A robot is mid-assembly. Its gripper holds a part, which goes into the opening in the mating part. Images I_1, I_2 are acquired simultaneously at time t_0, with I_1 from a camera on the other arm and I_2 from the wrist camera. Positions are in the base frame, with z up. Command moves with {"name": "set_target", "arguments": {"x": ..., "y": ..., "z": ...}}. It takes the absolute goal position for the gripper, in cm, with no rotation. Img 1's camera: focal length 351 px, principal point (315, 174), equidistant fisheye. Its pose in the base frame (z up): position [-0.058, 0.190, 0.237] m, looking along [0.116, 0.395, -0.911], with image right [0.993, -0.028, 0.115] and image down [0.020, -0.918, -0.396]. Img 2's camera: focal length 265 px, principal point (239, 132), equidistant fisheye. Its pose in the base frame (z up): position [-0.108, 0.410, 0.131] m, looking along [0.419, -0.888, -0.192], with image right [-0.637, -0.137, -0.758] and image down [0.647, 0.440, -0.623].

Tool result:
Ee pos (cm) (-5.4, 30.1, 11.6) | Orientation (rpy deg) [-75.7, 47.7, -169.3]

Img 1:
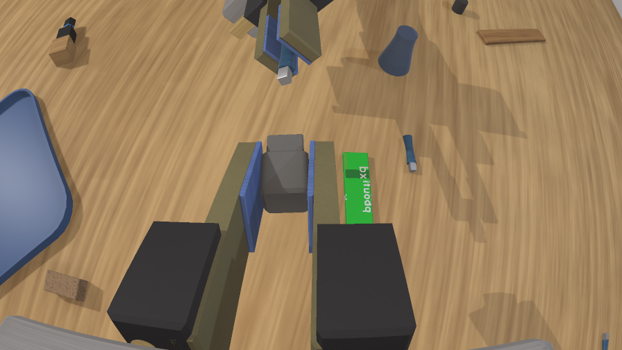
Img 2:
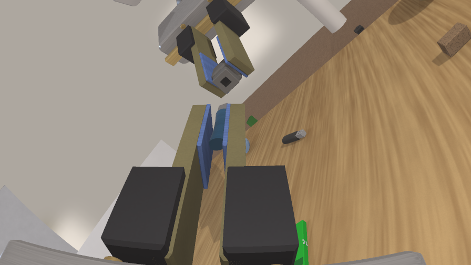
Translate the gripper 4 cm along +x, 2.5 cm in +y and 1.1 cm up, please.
{"name": "set_target", "arguments": {"x": -1.4, "y": 32.6, "z": 12.7}}
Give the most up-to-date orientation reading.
[-75.7, 47.7, -169.3]
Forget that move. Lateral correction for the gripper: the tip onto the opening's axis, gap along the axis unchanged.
{"name": "set_target", "arguments": {"x": -5.3, "y": 30.1, "z": 11.7}}
